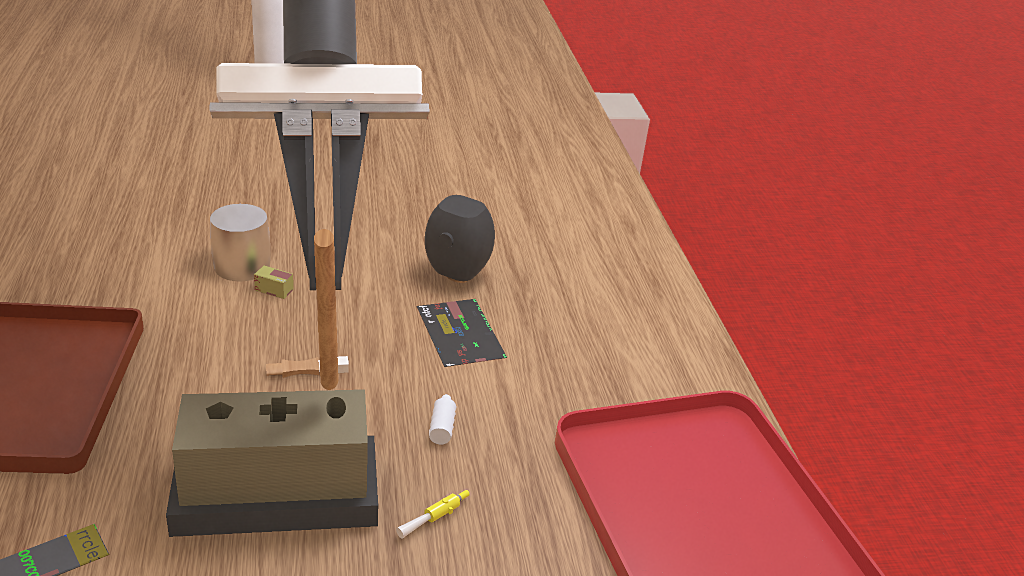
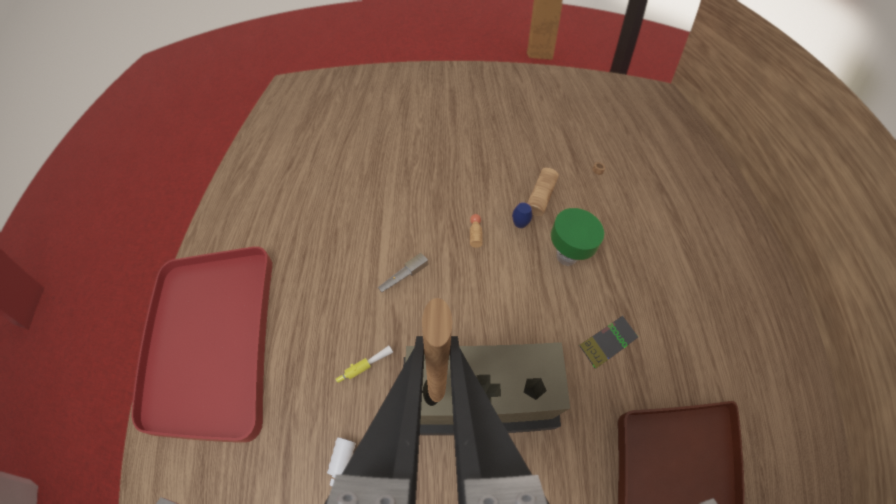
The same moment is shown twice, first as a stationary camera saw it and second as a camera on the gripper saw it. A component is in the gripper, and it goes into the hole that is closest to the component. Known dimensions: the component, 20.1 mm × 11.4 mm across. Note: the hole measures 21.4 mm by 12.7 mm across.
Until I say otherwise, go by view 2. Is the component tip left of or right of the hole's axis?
Right
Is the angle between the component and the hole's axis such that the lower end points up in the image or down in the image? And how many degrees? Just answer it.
0°
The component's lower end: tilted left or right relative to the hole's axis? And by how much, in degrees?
Left, 1°
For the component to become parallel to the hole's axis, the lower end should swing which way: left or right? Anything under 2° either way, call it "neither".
neither
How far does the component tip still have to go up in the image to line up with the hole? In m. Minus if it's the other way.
0.0020
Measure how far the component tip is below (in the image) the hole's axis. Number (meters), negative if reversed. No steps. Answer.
0.0020
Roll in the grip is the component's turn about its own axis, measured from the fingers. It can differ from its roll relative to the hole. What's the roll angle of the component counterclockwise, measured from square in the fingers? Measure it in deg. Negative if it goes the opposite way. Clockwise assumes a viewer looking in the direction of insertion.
0
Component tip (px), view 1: [329, 379]
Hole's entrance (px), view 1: [336, 407]
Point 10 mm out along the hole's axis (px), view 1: [336, 396]
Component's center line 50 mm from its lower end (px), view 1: [326, 316]
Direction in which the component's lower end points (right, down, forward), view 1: [-0.07, 0.82, 0.56]
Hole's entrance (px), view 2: [431, 391]
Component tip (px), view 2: [436, 387]
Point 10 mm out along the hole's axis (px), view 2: [431, 388]
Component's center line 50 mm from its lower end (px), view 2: [437, 365]
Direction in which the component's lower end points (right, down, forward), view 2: [-0.02, 0.57, 0.82]
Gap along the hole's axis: 0.0219 m
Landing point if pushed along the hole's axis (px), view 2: [437, 394]
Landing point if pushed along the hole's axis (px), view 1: [329, 405]
